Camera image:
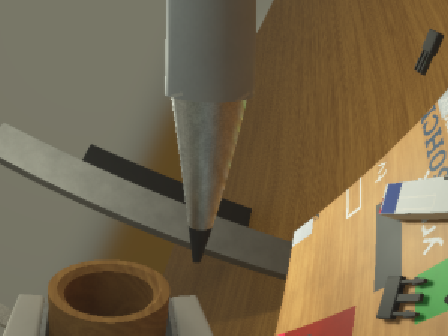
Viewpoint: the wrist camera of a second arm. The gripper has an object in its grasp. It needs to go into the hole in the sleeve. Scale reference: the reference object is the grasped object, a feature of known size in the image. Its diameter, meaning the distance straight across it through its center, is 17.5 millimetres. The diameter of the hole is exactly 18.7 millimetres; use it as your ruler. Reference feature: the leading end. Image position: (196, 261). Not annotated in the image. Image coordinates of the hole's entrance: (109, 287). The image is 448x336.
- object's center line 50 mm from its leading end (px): (211, 28)
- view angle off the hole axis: 56.8°
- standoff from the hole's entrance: 4.4 mm

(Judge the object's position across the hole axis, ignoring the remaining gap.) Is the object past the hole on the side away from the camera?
Yes

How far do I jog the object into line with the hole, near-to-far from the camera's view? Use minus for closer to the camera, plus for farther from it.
-5.5 mm

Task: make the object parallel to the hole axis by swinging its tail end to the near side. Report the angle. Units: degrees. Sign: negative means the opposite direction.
-2.5

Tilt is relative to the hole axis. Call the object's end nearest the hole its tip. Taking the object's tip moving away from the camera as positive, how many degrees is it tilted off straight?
2.5°
